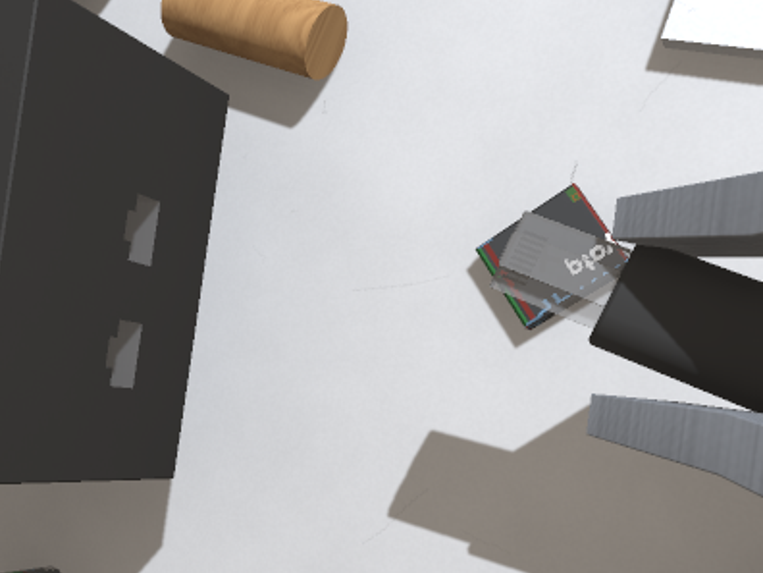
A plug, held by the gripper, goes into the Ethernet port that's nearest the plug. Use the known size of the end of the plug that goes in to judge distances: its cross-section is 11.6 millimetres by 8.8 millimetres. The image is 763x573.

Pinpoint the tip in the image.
[508, 250]
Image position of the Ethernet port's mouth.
[144, 230]
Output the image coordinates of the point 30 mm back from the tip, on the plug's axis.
[725, 334]
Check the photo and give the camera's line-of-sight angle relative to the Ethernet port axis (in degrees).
54 degrees
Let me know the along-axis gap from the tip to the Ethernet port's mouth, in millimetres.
65 mm
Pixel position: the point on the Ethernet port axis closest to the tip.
[508, 250]
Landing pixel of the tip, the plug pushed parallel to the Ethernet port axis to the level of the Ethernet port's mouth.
[144, 230]
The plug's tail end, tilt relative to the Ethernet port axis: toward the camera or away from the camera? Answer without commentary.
away
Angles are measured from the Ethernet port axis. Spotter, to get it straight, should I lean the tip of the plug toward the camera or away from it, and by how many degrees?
Away from the camera, 10°
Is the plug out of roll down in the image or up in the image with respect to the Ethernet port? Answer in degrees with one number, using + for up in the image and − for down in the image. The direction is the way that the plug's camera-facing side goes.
-3
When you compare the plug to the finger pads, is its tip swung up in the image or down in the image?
up
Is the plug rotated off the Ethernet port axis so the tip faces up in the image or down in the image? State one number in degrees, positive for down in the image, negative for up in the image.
-19
